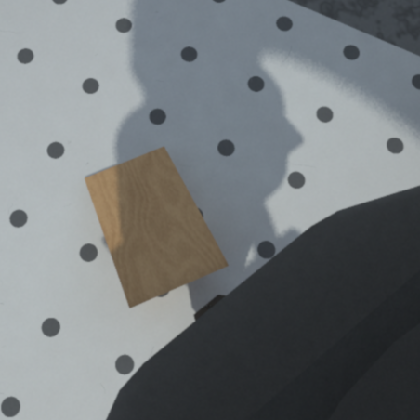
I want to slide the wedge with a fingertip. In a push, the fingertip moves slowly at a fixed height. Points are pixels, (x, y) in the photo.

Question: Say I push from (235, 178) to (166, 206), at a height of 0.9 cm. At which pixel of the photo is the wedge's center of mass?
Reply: (156, 237)

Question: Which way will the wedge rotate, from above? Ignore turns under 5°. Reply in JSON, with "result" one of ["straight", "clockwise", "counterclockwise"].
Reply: {"result": "counterclockwise"}
